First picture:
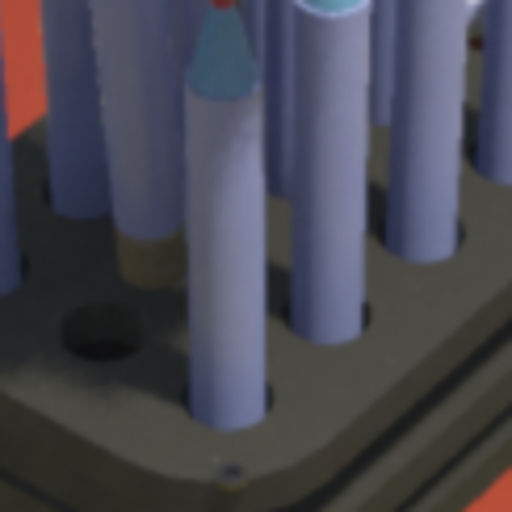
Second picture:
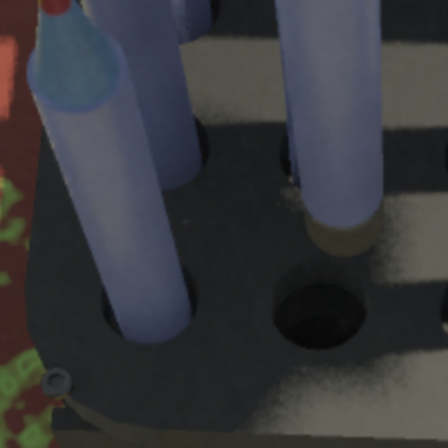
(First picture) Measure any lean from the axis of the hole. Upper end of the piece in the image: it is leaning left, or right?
left
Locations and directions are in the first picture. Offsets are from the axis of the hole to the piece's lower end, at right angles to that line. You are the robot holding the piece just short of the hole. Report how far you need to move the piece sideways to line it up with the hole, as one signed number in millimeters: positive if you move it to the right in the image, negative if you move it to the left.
-7 mm
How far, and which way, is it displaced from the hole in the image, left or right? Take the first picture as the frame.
7 mm right
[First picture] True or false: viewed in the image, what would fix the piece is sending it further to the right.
False
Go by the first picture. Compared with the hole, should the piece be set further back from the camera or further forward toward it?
Further forward
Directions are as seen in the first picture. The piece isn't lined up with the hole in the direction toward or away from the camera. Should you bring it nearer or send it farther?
Nearer
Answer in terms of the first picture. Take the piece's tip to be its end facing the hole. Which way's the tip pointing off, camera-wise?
Away from the camera.
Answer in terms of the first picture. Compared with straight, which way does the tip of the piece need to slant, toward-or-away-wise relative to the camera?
Toward the camera
